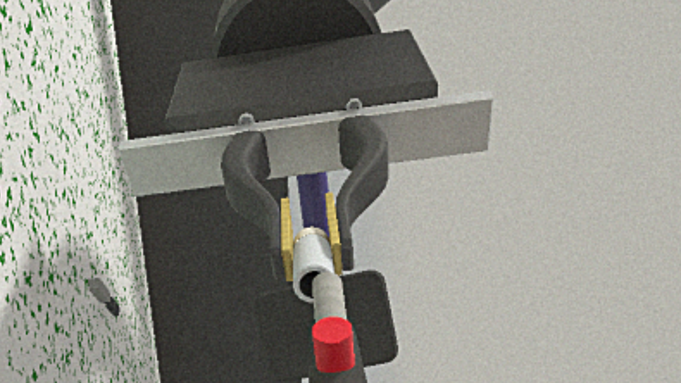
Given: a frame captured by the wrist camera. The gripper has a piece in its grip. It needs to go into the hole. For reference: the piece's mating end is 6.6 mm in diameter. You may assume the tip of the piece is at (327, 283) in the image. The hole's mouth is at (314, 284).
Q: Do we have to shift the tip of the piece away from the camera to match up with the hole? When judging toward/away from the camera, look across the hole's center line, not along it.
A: yes
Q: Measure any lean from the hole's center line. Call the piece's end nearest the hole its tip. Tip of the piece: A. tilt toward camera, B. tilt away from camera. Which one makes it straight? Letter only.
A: B
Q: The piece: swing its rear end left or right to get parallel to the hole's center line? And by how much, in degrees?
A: 0 deg
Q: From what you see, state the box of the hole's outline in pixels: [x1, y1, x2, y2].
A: [299, 271, 329, 298]
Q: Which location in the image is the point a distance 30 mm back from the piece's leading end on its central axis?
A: (337, 379)
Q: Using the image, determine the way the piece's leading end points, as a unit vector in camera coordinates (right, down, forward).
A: [0.00, -0.69, 0.73]
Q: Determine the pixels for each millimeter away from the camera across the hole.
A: 3.9
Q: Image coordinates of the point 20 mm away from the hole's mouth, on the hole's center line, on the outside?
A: (317, 328)
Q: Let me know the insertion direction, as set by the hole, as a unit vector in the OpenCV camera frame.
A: [0.03, -0.53, 0.85]
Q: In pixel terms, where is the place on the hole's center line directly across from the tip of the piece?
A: (314, 291)
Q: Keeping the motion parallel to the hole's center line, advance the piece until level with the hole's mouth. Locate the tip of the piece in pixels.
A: (326, 276)
